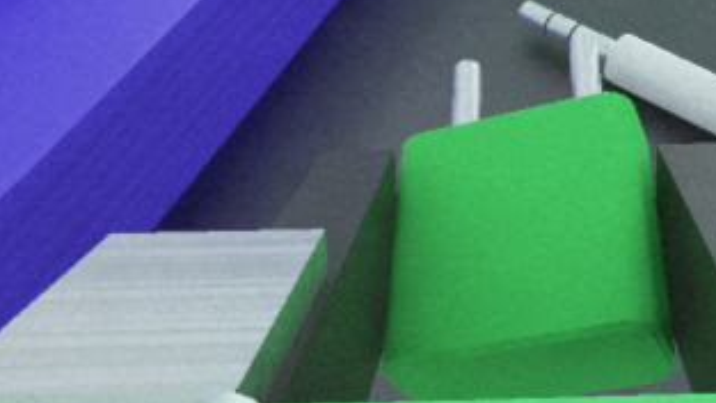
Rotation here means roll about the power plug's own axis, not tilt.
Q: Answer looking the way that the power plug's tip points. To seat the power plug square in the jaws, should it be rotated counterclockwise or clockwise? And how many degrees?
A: clockwise, 18 deg
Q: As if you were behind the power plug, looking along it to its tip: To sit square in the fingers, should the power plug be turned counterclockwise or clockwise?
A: clockwise
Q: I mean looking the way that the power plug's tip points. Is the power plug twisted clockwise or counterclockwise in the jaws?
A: counterclockwise
